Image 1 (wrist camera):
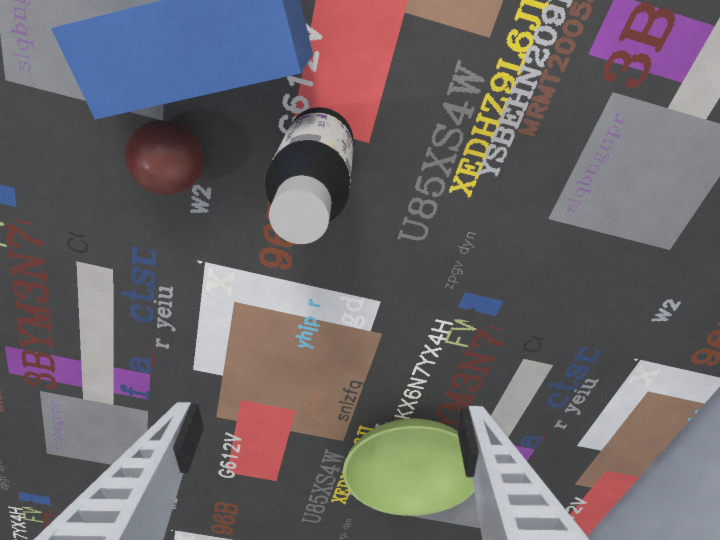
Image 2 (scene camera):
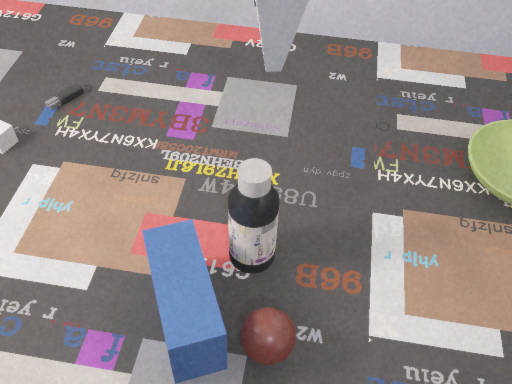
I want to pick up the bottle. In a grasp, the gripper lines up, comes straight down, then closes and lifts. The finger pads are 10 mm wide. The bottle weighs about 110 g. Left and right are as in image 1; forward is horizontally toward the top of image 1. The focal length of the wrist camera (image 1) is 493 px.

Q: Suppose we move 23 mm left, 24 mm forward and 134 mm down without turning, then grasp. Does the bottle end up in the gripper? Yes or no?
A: No
